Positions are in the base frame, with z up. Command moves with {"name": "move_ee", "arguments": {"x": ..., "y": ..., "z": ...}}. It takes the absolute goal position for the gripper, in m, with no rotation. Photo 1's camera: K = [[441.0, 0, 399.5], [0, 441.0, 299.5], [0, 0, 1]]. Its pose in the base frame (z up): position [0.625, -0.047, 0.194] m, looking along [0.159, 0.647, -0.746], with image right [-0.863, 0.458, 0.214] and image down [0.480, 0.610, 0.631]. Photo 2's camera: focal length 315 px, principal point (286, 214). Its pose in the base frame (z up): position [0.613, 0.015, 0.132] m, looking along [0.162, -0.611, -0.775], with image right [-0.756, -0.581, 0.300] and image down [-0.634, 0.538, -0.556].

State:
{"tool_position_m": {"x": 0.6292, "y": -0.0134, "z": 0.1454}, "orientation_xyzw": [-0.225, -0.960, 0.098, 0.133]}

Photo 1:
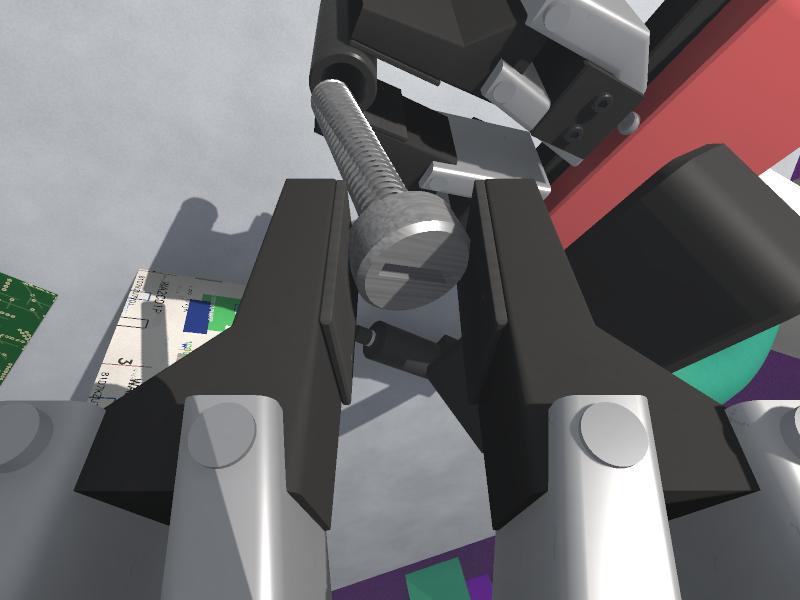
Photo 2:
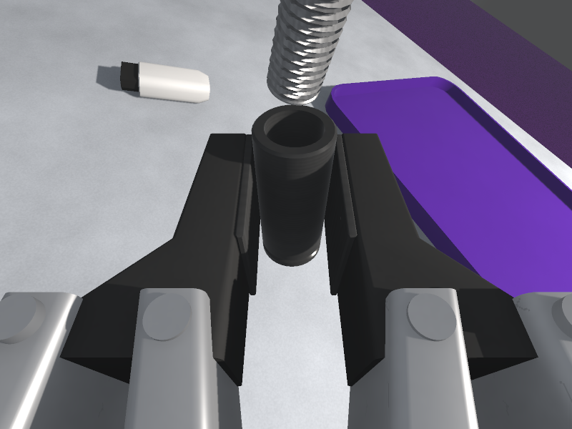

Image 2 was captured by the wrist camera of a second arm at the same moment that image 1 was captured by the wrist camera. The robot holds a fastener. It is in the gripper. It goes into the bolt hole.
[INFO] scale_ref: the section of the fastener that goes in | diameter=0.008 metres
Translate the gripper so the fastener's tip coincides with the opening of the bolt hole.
{"name": "move_ee", "arguments": {"x": 0.6263, "y": -0.0127, "z": 0.1402}}
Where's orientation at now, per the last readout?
[-0.225, -0.960, 0.098, 0.133]
